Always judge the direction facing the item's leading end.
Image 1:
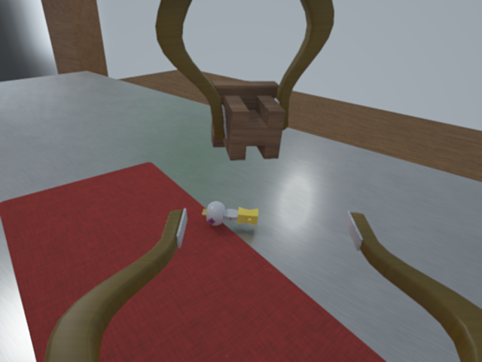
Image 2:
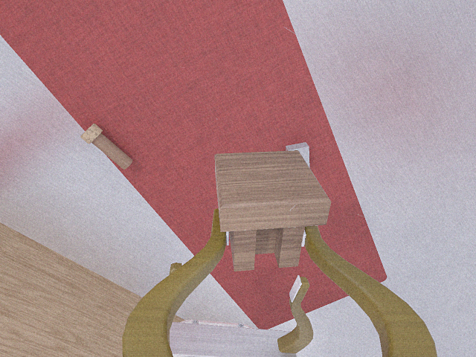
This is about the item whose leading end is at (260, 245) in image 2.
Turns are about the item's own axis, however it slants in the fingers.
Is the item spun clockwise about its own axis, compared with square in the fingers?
yes

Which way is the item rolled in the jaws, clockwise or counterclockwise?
clockwise
